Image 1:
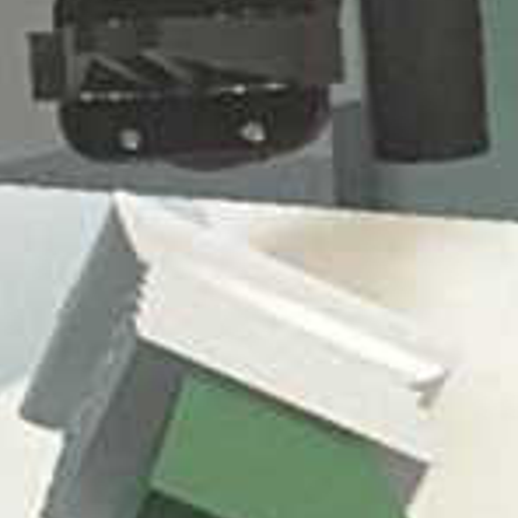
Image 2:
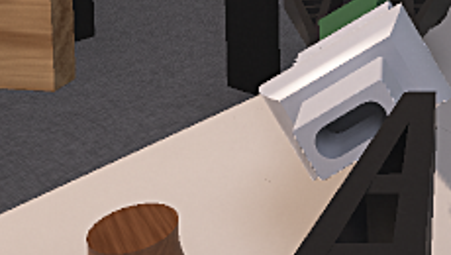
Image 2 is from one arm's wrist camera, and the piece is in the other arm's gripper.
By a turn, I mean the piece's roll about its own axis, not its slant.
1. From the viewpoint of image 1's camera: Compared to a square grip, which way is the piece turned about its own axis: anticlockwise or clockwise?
clockwise
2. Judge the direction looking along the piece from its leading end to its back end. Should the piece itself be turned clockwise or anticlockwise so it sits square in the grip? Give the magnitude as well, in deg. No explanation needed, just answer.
clockwise, 26°
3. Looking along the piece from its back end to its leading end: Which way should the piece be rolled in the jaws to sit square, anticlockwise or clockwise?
anticlockwise
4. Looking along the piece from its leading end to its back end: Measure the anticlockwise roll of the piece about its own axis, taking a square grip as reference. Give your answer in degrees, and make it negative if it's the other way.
+26
